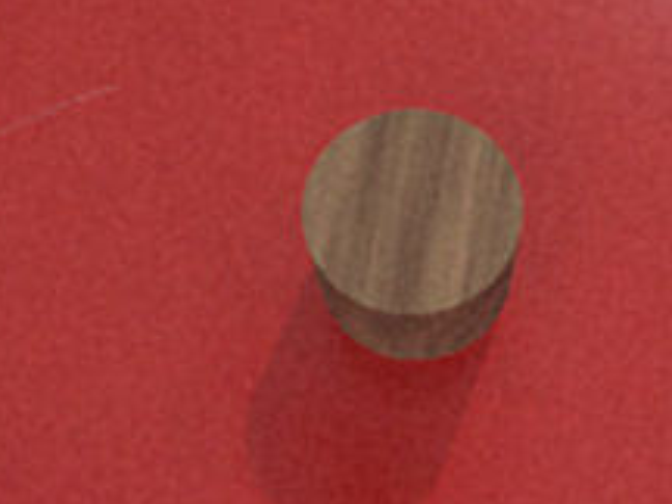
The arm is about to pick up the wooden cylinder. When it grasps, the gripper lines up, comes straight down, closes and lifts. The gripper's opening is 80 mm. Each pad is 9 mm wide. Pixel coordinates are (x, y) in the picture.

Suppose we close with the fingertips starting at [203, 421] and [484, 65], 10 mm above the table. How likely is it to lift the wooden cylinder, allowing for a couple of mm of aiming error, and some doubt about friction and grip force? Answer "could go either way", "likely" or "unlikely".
could go either way
